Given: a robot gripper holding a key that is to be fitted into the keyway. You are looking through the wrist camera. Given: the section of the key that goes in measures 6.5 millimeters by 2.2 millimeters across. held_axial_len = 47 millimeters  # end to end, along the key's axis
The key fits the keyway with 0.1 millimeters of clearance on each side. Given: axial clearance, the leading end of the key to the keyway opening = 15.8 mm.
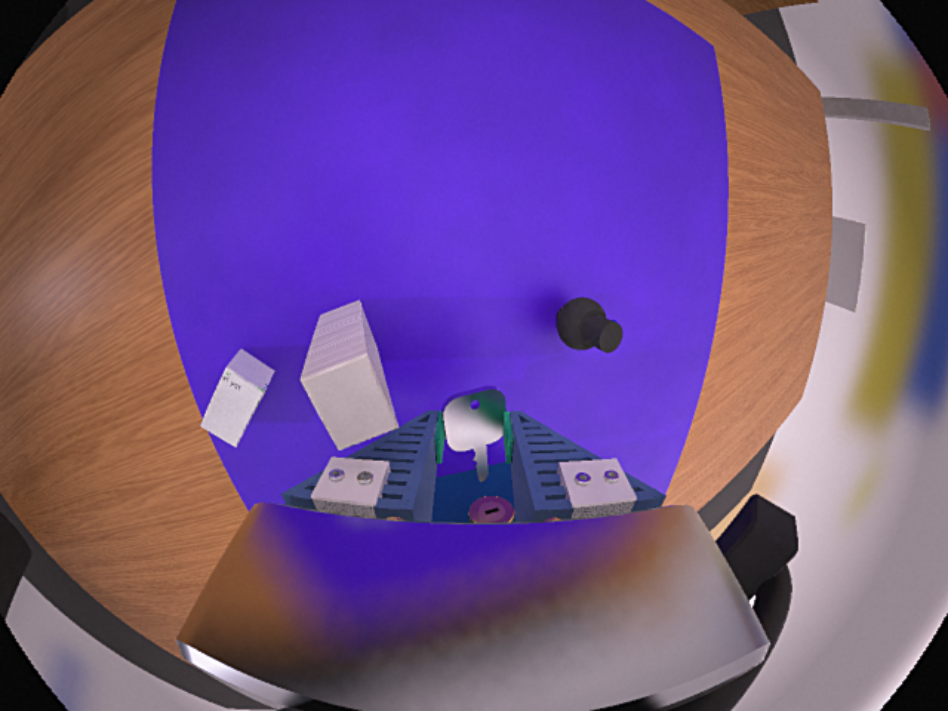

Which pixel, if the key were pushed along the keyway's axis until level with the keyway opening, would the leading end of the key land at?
[480, 502]

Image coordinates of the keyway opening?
[491, 511]

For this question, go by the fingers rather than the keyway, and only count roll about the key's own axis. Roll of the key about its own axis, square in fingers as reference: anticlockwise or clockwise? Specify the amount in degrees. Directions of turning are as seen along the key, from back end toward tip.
Unclear from this view: somewhere between 14° anticlockwise and 49° anticlockwise. A closer look or another angle would help.

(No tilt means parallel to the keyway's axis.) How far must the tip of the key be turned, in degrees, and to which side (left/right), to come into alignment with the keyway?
5 degrees, left

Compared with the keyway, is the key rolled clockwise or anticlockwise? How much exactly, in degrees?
Unclear from this view: probably between 18° clockwise and 17° anticlockwise. I'd look again from closer, or from another side.

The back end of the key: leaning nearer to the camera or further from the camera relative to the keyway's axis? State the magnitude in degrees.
Nearer, 2°

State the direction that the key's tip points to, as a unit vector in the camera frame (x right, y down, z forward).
[0.08, 0.91, 0.40]

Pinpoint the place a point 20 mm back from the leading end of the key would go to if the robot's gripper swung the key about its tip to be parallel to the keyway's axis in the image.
[482, 445]

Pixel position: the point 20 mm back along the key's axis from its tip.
[478, 446]

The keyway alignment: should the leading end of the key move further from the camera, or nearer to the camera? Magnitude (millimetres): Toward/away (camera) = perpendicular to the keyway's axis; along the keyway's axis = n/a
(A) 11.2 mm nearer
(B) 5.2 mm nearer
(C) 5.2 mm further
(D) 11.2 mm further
B
